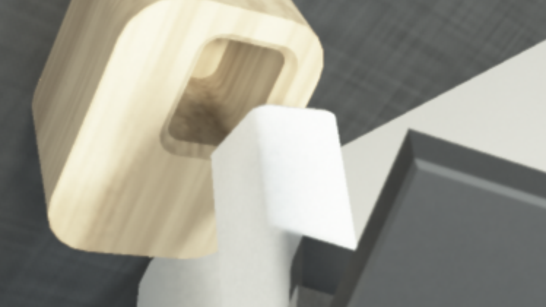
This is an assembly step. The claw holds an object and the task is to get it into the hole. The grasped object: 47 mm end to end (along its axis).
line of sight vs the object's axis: 65°
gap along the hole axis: 9.5 mm
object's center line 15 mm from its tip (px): (281, 214)
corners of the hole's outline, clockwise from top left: (211, 39), (293, 57), (246, 156), (164, 144)
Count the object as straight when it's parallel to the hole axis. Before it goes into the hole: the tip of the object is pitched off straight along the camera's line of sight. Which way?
Toward the lens
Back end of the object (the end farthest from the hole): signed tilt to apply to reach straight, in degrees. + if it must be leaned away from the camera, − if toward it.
-22°
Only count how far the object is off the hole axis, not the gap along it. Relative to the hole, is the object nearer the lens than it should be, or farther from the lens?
Farther
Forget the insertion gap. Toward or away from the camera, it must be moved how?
Toward the camera
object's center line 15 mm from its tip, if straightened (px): (299, 186)
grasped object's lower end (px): (271, 133)
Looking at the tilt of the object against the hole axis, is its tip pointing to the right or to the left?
right
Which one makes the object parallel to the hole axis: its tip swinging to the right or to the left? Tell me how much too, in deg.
19° left
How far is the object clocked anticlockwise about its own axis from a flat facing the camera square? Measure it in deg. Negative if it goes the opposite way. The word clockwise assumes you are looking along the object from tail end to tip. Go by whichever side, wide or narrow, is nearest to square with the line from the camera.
-29
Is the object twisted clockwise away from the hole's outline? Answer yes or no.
No
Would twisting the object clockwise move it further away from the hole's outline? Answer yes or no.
No
